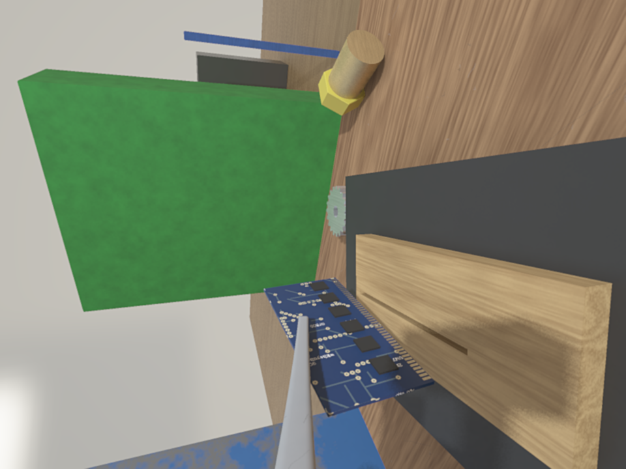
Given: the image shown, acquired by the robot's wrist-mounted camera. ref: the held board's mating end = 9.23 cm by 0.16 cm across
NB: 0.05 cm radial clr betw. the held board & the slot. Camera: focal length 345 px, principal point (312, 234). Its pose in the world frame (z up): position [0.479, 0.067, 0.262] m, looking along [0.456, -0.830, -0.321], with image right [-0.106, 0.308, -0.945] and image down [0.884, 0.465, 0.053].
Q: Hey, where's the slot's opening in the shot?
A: (400, 314)
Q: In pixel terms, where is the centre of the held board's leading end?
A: (373, 318)
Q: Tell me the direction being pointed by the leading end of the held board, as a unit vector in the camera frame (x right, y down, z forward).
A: [0.93, -0.10, 0.35]
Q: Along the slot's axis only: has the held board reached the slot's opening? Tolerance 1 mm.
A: no
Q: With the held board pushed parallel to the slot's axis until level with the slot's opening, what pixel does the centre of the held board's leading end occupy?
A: (400, 314)
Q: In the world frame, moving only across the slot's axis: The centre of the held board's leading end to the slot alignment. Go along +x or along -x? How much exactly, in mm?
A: 0.0 mm
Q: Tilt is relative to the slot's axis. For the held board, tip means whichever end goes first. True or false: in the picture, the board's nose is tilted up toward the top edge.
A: True
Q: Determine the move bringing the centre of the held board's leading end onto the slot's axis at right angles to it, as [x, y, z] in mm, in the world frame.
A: [0.0, 0.1, 0.0]
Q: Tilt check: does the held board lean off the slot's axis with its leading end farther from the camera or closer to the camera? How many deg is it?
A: 1.1° farther
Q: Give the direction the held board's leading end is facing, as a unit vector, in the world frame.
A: [-0.02, -0.05, -1.00]
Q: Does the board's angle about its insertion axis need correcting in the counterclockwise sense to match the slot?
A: Yes.
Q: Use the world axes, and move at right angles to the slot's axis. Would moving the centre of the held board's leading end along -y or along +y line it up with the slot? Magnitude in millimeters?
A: 0.1 mm +y
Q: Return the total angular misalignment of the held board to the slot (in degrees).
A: 3.3
